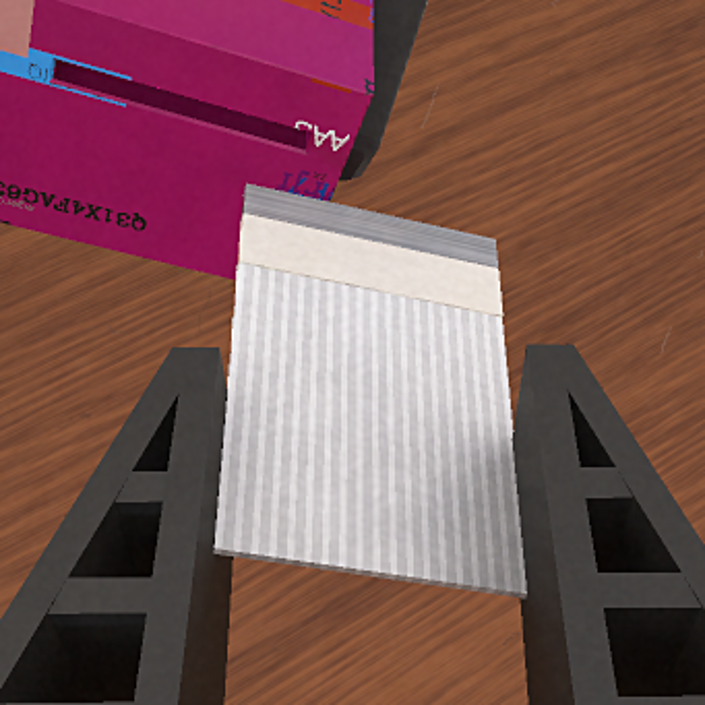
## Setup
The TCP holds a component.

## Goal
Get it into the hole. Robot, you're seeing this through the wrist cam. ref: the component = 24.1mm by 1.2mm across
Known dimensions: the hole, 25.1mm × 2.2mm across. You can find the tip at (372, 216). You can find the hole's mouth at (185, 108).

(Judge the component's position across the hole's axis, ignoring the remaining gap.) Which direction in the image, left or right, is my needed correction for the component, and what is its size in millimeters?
Left, 18 mm
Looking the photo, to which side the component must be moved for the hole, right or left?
Left
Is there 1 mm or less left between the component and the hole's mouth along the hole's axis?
No
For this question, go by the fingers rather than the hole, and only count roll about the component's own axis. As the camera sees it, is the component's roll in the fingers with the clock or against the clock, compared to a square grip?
with the clock
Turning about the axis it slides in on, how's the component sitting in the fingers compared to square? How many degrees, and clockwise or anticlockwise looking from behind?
16 degrees clockwise
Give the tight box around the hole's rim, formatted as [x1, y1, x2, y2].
[52, 61, 311, 152]
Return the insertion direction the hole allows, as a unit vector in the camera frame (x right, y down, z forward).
[-0.01, -0.82, 0.57]
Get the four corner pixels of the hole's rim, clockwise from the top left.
(54, 61), (311, 135), (305, 152), (52, 80)
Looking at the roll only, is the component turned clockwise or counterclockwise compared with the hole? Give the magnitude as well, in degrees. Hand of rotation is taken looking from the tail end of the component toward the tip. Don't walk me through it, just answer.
3 degrees counterclockwise
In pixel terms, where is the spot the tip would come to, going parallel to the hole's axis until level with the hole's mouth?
(371, 129)
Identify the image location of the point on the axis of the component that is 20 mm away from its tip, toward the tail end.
(373, 379)
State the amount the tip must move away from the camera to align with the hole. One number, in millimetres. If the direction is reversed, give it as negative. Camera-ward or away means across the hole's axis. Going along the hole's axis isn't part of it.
0
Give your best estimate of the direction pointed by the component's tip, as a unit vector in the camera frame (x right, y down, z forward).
[-0.01, -0.82, 0.57]
